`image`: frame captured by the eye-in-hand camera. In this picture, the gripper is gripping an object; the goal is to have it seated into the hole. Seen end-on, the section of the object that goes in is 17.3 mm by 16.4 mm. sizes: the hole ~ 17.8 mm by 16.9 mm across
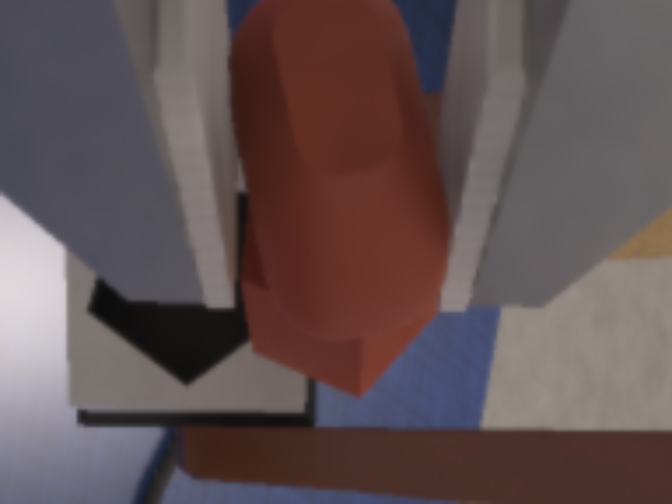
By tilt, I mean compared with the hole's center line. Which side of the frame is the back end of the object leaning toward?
Left

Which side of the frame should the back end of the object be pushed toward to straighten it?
Right

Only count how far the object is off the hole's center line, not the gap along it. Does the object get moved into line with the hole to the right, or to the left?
left

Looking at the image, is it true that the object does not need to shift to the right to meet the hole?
Yes

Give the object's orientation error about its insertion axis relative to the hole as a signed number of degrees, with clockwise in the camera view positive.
-13°

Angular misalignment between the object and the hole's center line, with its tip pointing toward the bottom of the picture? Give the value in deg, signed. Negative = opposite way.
14

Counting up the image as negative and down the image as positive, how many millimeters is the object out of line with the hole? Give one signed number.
+3 mm

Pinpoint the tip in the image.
[339, 306]

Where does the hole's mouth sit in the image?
[186, 279]

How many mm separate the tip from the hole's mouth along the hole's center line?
Hard to tell from nearly end-on: about 0 to 7 mm. A side view would settle it.

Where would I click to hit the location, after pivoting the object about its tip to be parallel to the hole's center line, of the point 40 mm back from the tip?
[362, 257]

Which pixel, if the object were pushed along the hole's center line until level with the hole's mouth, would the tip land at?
[338, 308]
